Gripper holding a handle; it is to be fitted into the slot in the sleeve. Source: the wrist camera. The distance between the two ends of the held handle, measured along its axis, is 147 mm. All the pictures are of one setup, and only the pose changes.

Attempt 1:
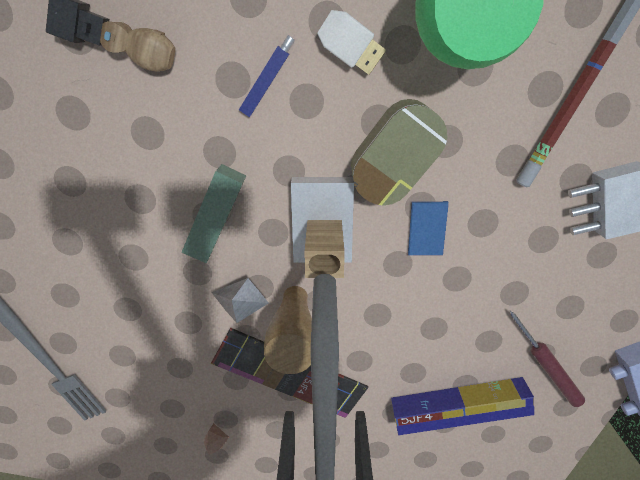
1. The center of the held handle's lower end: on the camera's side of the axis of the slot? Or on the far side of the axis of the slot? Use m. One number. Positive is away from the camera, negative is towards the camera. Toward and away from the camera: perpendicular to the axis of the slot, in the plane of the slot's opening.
0.002
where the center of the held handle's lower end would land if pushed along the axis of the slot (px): (324, 268)

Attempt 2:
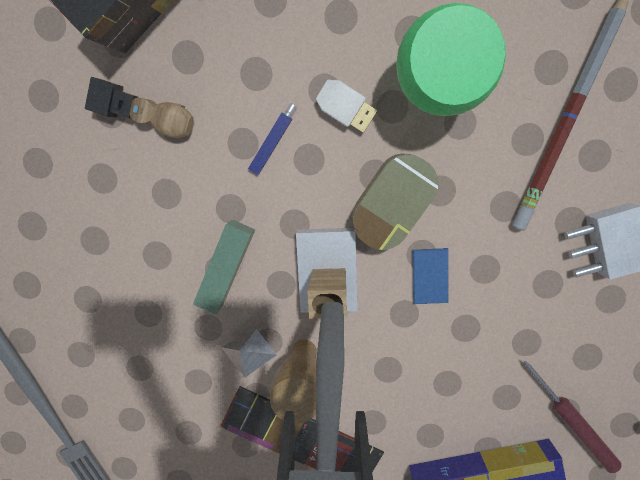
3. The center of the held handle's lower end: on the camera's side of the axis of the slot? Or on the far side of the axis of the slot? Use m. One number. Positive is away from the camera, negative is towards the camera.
-0.003
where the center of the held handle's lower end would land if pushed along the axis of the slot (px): (333, 299)

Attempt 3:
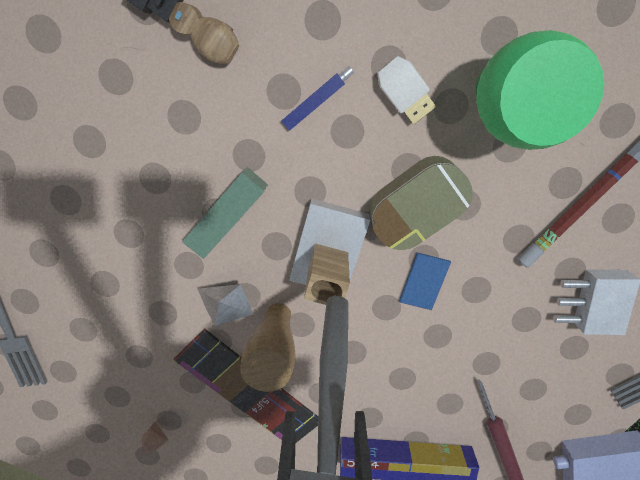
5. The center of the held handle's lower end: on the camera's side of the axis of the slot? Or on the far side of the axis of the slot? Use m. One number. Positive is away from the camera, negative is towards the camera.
0.002
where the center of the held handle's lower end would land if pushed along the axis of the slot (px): (337, 295)

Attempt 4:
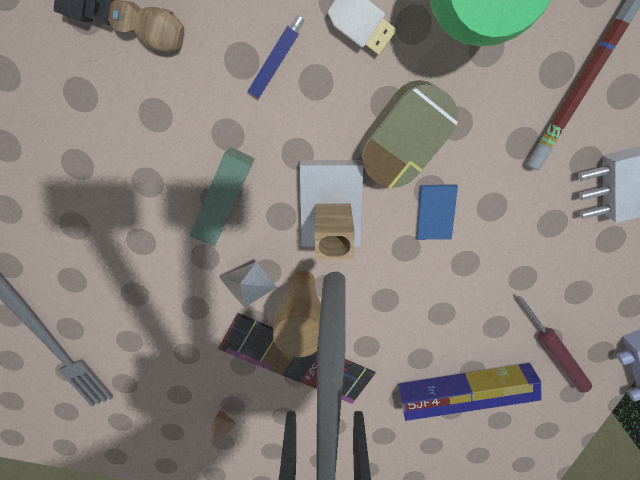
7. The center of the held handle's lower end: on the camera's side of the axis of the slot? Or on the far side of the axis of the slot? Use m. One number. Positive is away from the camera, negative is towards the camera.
0.010
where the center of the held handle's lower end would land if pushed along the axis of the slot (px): (333, 263)

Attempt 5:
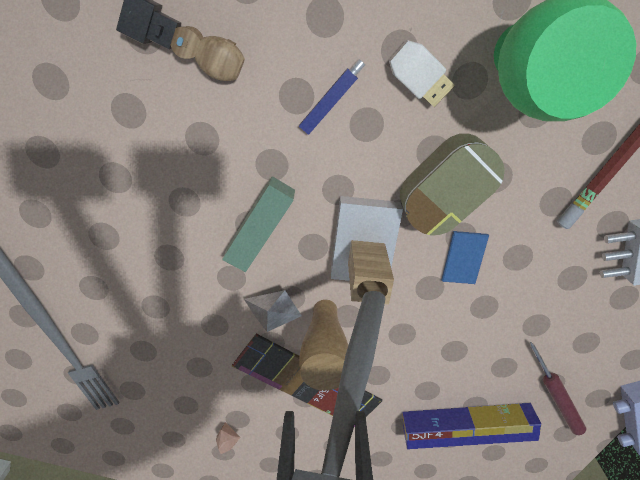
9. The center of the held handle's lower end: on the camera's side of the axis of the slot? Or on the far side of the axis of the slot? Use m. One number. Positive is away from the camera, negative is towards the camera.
-0.003
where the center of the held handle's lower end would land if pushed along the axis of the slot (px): (373, 285)

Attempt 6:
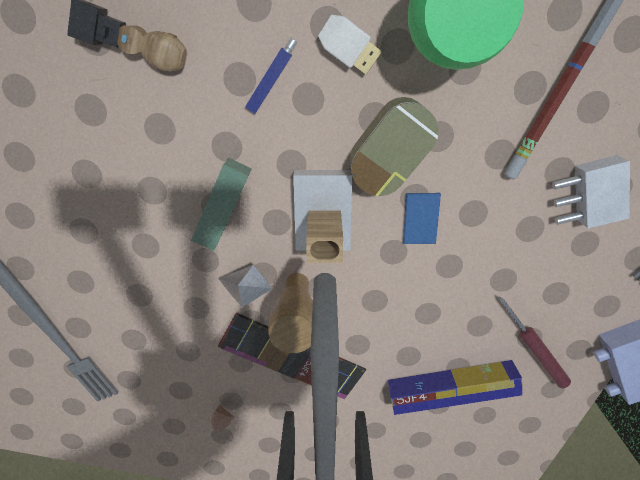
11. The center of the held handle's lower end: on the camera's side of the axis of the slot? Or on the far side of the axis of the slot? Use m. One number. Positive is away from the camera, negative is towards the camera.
0.000
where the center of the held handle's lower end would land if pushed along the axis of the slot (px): (324, 250)

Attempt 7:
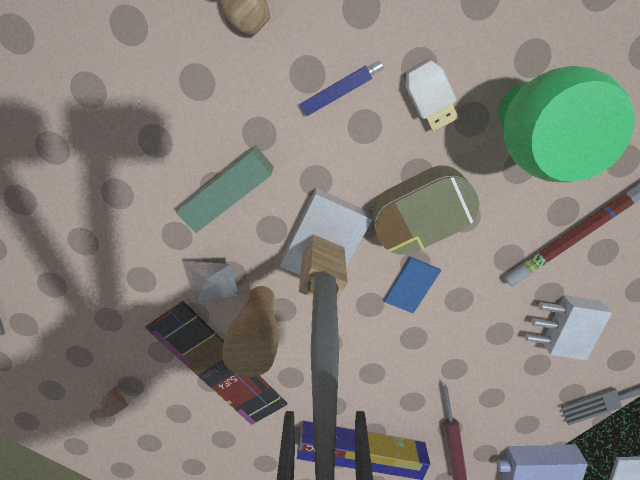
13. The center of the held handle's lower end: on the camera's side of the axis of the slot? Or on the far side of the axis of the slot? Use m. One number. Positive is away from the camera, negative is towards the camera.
-0.008
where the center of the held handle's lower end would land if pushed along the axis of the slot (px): (324, 274)
